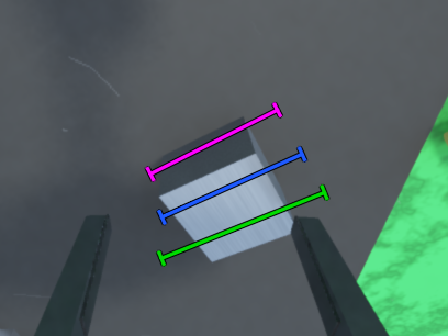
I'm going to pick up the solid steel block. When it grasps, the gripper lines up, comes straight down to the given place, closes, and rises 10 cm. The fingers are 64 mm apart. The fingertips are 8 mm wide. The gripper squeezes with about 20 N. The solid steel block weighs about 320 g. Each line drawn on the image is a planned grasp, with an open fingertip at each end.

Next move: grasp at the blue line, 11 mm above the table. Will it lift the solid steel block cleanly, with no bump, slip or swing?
Yes.
